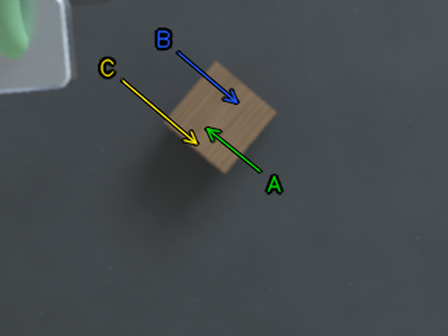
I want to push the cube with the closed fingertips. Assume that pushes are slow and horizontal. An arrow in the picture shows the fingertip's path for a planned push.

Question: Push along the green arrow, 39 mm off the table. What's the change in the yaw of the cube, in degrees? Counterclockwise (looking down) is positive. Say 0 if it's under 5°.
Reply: -40
